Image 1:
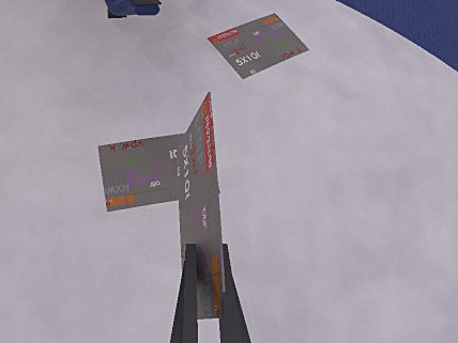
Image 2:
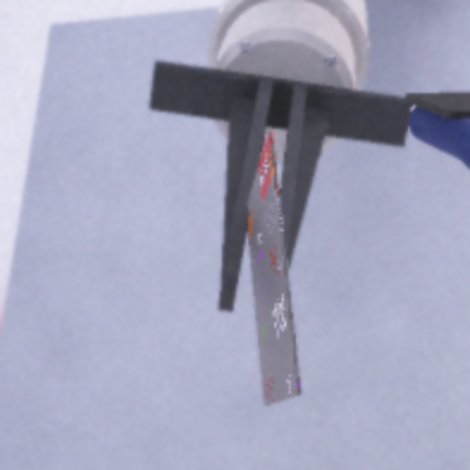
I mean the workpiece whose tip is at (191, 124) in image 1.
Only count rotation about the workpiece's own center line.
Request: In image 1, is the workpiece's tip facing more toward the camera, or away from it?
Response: Away

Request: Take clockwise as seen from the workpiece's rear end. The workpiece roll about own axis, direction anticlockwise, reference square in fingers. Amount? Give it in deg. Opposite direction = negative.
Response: -15

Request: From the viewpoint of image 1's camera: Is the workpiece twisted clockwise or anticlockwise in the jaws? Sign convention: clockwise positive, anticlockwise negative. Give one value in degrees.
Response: +15
